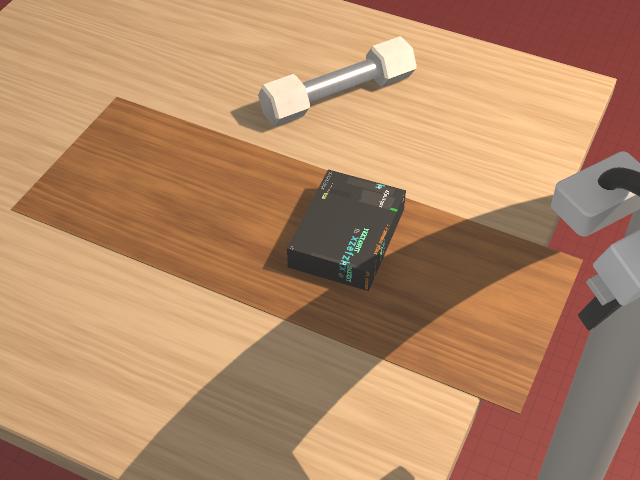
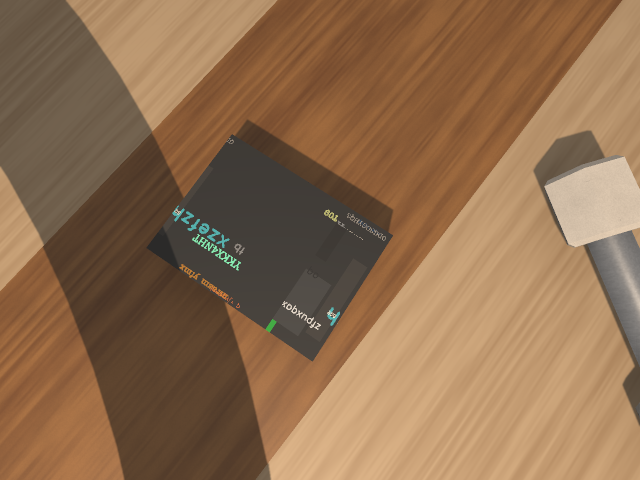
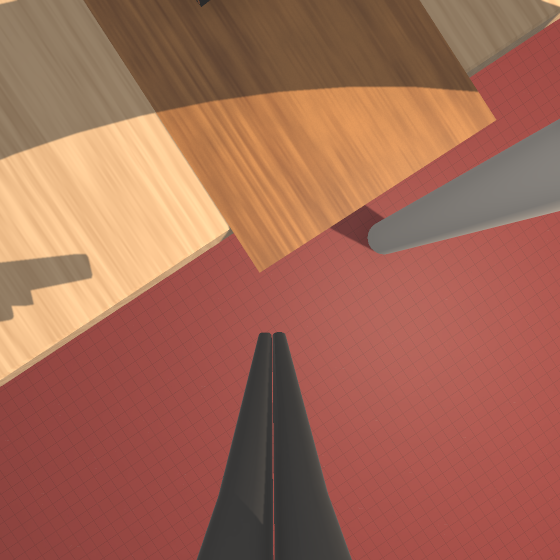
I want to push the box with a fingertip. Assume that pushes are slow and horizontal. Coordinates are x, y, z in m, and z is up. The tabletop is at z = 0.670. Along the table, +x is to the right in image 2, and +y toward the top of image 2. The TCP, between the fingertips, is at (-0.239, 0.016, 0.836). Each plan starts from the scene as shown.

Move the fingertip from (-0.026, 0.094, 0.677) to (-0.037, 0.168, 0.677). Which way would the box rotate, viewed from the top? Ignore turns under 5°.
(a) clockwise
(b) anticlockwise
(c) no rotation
a

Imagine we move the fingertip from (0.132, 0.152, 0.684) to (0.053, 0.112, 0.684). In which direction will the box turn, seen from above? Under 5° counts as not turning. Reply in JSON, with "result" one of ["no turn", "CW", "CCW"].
{"result": "CW"}

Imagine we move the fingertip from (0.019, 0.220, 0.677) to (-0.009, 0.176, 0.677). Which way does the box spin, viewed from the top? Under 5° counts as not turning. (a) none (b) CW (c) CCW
c

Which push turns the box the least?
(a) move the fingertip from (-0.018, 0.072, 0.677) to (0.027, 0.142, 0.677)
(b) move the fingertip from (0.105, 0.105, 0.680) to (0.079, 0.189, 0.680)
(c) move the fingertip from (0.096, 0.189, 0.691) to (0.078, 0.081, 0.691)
(a)

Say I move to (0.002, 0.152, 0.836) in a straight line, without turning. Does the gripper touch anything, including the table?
No
